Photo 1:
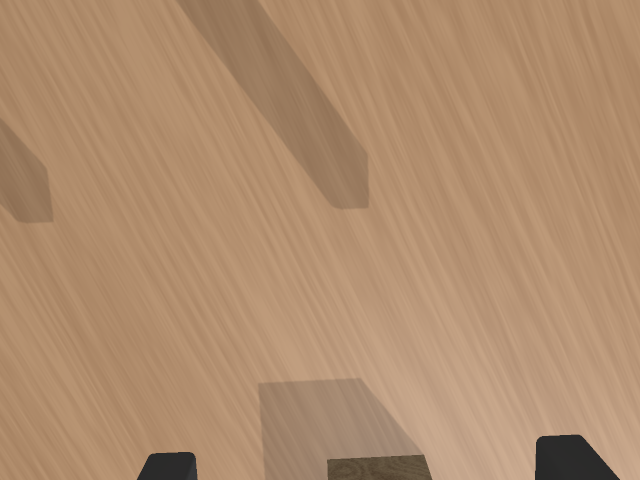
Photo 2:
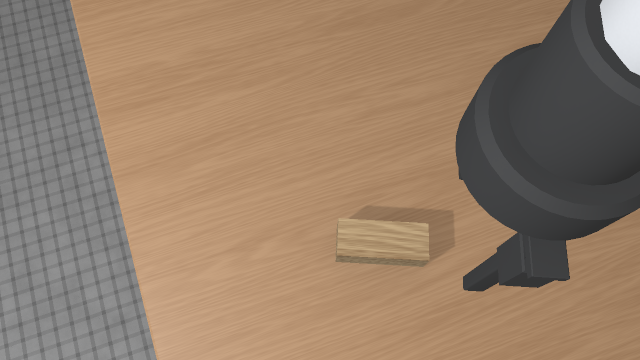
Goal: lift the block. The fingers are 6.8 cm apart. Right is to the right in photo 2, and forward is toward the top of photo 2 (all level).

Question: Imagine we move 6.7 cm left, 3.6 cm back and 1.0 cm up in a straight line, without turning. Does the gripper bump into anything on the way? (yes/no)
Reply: no
